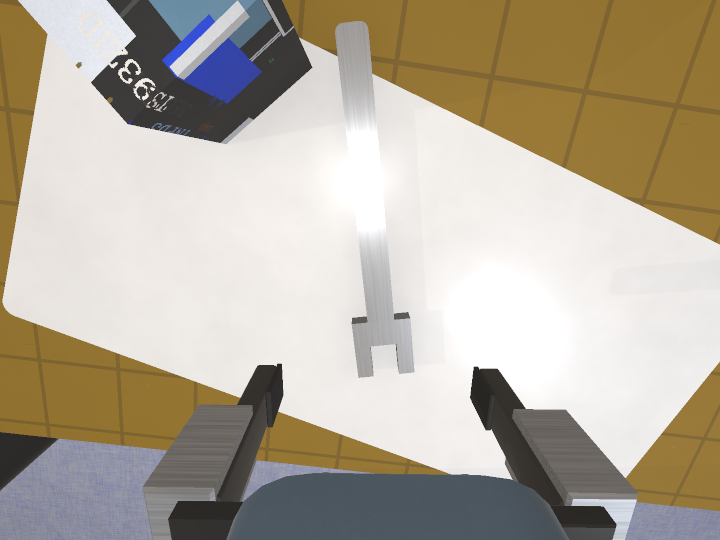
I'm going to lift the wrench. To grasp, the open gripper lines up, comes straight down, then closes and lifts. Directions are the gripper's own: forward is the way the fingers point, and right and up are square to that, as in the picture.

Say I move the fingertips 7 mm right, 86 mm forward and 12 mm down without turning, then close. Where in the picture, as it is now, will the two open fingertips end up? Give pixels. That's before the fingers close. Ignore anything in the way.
(319, 325) and (442, 327)

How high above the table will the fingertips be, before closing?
6 mm

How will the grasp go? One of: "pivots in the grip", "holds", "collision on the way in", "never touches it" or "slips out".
pivots in the grip
